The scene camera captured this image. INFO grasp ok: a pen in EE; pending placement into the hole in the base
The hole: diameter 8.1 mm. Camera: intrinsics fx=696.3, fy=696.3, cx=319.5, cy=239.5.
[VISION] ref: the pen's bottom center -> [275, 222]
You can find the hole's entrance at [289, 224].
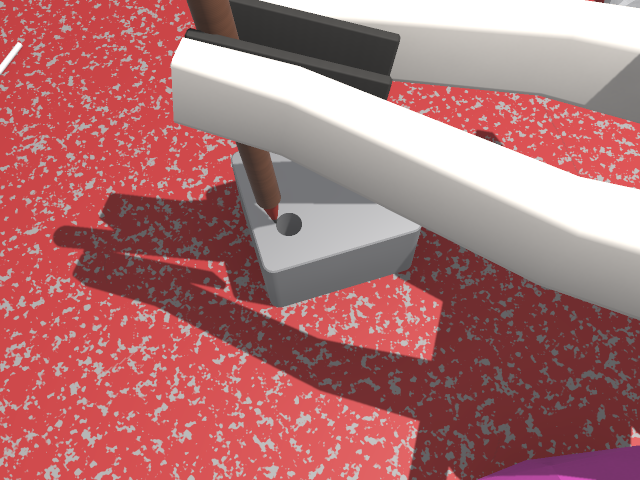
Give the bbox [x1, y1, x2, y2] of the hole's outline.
[276, 212, 302, 236]

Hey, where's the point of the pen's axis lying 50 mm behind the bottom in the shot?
[249, 137]

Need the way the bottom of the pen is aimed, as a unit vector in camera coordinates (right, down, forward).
[0.07, 0.39, 0.92]

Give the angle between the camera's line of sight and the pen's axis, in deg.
25.4 degrees

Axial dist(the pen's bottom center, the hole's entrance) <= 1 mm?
Yes

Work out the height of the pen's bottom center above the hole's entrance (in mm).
0.2 mm

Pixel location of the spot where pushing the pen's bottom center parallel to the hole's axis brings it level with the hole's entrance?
[275, 222]

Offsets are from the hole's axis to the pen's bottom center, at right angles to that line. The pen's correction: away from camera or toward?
Toward the camera.

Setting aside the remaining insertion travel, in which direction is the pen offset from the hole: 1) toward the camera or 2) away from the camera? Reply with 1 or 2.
2

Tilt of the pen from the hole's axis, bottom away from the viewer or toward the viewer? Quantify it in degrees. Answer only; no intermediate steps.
Away, 2.2 degrees

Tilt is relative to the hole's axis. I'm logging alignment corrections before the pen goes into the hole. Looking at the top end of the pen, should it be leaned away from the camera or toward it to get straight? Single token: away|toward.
away
